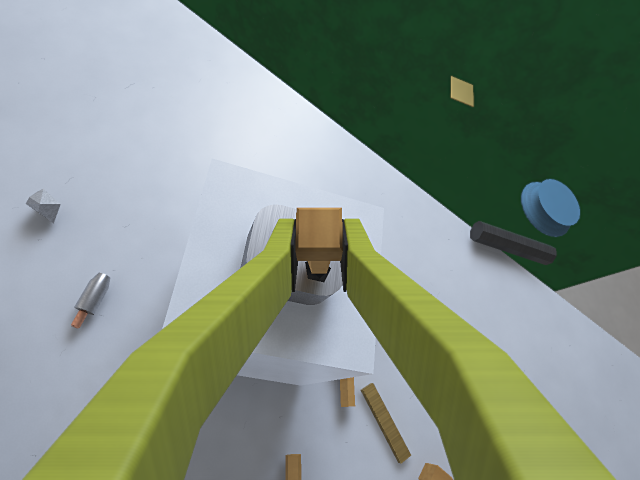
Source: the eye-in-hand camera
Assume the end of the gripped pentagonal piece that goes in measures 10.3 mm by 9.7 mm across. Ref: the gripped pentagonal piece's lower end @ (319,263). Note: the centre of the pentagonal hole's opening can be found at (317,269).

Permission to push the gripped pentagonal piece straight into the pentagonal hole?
Not yet. Swing the gripped pentagonal piece's rear end 18° to the right and 4° toward the top of the picture, pivoting on its tip. Roll it 8° clockwise, as seen from its rear end. Move the gripped pentagonal piece 2 mm toward the bottom of the picture. Then push it straight in.
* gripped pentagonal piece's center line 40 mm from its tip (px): (319,231)
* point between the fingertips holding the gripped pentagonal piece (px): (319,240)
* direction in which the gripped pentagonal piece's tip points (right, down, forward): [0.00, 0.32, 0.95]
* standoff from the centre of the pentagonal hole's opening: 3 mm
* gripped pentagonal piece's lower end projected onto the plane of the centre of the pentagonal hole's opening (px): (316,265)
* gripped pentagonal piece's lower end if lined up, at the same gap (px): (319,267)
